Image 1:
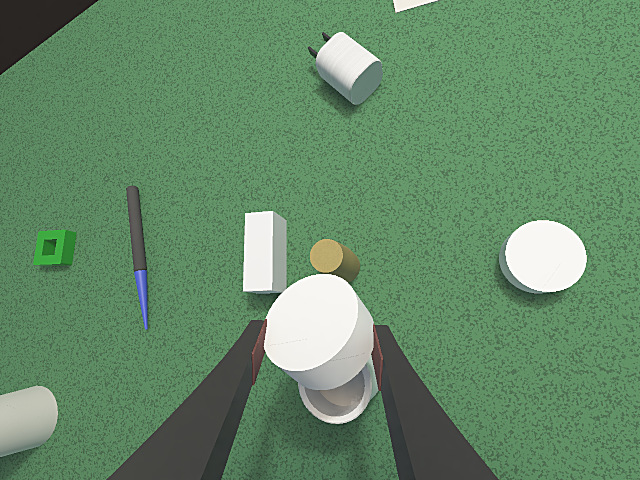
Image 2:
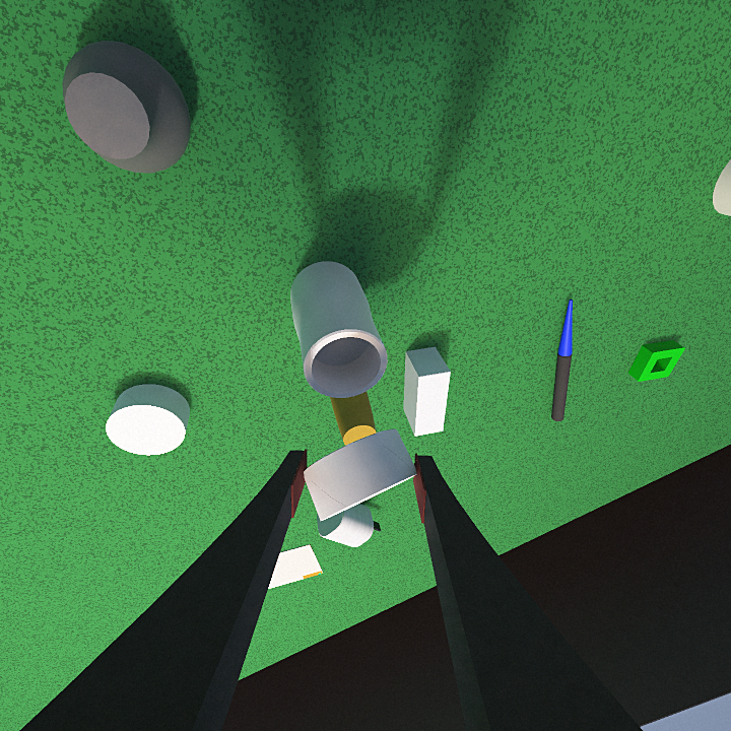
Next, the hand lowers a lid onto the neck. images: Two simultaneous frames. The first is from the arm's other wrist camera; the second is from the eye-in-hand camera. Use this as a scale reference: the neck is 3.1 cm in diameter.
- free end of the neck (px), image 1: [333, 383]
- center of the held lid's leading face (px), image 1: [328, 340]
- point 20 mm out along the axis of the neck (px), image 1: [321, 393]
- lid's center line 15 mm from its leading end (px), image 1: [309, 319]
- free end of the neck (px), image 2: [346, 366]
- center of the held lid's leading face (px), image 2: [350, 451]
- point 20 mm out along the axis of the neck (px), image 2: [357, 404]
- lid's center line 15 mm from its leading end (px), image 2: [369, 494]
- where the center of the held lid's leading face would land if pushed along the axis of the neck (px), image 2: [340, 405]
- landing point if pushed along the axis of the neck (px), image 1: [341, 336]
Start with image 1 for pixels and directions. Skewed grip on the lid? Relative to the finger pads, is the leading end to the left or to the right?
right
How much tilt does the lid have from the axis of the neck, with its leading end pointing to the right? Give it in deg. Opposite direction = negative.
14
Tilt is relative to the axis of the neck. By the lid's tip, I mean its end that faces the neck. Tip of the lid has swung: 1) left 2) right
2
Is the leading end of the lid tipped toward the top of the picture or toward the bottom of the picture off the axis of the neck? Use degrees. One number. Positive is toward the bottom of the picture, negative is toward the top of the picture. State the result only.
29
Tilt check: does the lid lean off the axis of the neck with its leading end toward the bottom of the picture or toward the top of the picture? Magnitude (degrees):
down, 29°
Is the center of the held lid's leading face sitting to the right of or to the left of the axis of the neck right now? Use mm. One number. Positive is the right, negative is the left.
3.5
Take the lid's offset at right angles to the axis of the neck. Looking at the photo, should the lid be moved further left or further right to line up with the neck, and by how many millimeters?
Further left, 3.5 mm
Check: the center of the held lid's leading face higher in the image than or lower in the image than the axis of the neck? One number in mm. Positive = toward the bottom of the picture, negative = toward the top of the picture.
-18.4
